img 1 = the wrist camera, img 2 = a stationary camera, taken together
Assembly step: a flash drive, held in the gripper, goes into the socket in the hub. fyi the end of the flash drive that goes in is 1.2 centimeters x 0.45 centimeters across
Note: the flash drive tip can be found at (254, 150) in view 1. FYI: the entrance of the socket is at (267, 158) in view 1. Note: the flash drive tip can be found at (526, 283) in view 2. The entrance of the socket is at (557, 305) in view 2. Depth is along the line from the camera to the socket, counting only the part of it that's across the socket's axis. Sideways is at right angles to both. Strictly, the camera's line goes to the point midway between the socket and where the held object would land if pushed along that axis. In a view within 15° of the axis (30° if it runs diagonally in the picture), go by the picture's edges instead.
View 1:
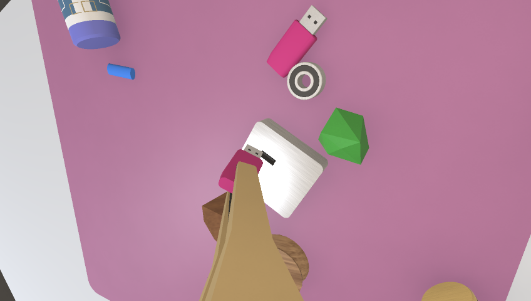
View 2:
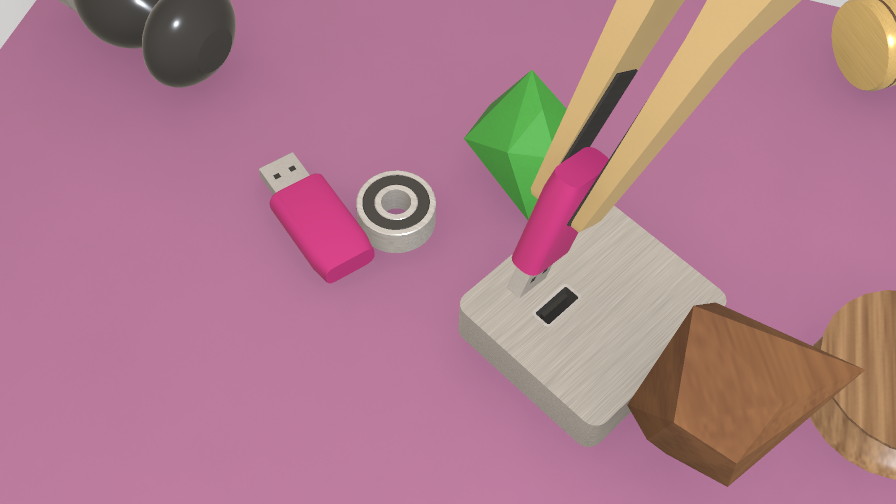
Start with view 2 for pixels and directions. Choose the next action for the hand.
Swing the flash drive's rear end 11° left and 11° towards the camera, pivoting on its leading end. Turn it 2° clockwise, as seen from its rear end. Shift the flash drive 9.2 mm right and 3.0 mm away from the camera. Then guide it straight in.

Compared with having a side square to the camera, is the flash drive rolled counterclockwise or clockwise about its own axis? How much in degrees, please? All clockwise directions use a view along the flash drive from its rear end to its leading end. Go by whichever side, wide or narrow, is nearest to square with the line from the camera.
Clockwise, 20°
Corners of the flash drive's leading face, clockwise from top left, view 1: (247, 143), (263, 151), (260, 156), (245, 148)
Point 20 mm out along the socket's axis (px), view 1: (254, 166)
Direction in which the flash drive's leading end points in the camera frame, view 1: [0.23, -0.45, 0.86]
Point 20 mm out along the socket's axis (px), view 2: (565, 267)
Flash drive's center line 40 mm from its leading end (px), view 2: (576, 178)
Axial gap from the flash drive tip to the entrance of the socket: 13.5 mm
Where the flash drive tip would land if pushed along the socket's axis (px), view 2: (522, 308)
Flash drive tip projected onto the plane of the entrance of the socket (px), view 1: (263, 145)

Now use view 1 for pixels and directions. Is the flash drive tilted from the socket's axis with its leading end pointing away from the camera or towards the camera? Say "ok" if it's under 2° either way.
Away

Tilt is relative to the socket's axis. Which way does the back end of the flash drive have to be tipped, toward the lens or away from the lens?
Away from the lens
